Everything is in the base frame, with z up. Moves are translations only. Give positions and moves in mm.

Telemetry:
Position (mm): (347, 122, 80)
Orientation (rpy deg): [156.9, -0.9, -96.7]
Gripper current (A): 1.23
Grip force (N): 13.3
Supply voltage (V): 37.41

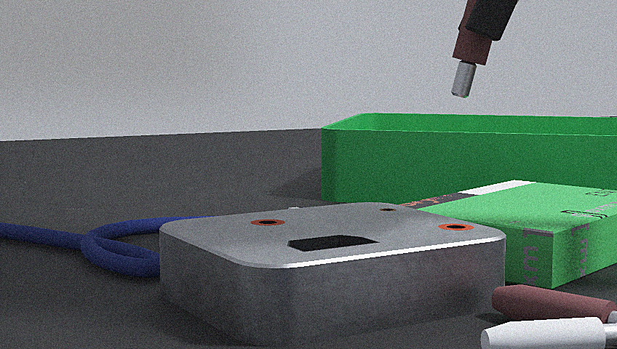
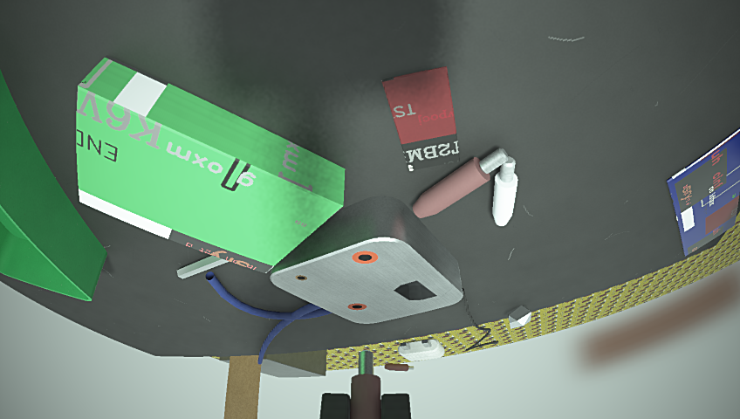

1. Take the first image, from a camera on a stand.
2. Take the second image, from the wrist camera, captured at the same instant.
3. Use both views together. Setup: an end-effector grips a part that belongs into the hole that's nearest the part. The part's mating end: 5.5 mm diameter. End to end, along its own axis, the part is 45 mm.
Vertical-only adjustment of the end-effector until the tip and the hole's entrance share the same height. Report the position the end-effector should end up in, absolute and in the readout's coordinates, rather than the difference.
(347, 122, 40)
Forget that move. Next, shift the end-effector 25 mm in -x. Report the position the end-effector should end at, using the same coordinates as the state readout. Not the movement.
(322, 122, 80)
